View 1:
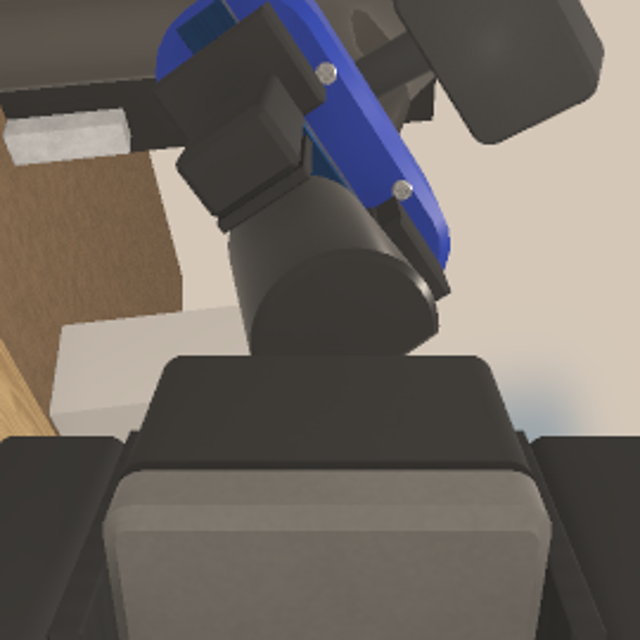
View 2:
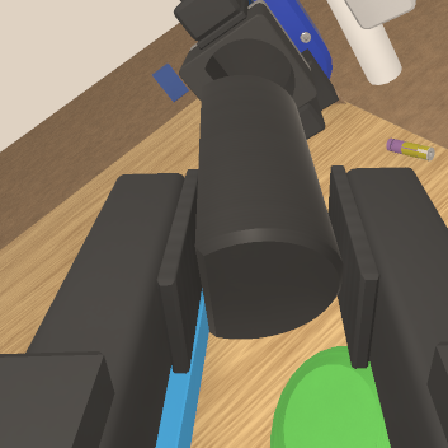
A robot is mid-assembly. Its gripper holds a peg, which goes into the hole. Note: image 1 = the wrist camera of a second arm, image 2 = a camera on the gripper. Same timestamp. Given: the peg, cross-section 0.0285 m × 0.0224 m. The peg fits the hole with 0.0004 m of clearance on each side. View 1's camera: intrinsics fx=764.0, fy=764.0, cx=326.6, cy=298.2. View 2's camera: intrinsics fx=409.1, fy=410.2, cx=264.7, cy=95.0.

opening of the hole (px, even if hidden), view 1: (327, 487)
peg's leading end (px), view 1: (348, 343)
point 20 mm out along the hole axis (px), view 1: (327, 390)
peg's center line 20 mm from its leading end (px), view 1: (322, 290)
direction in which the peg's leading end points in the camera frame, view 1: [0.19, 0.39, -0.90]
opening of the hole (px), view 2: (249, 83)
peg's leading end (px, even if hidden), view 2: (240, 122)
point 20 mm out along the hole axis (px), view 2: (247, 111)
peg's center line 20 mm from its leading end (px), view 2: (245, 183)
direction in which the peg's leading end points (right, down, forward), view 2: [-0.11, -0.55, 0.83]
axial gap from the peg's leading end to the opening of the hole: 31.9 mm
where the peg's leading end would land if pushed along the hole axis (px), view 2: (245, 75)
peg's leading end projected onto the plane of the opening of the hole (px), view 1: (355, 482)
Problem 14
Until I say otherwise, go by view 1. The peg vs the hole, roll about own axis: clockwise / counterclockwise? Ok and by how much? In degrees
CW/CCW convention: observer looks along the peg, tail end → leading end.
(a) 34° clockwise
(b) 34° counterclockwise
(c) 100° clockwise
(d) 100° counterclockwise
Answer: a
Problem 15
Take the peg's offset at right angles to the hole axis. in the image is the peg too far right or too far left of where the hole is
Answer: too far right
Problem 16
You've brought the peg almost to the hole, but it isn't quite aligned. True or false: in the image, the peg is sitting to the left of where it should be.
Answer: False
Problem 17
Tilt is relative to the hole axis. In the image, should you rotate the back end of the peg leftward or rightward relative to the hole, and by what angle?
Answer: Rightward, 11°
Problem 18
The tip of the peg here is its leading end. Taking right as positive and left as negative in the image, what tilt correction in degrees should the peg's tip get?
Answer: -11°
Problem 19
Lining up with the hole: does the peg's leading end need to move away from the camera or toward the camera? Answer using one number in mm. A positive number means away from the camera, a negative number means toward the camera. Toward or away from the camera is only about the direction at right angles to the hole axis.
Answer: 0.6
